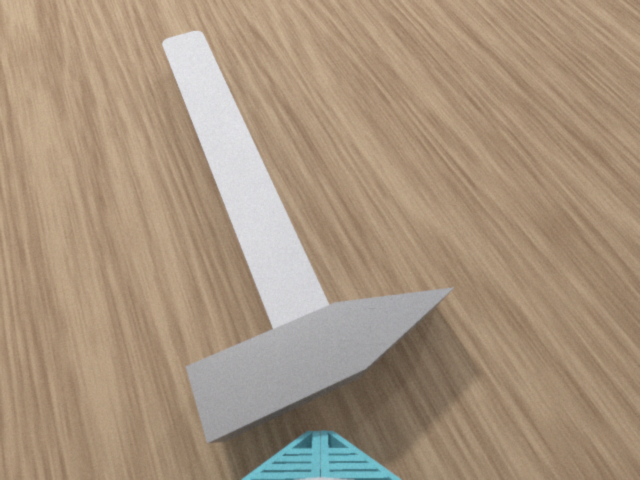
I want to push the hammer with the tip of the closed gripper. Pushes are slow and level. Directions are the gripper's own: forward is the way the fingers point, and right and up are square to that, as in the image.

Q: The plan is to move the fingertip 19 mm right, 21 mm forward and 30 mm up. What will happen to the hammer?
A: It slides, and turns counterclockwise by about 15° (seen from above).
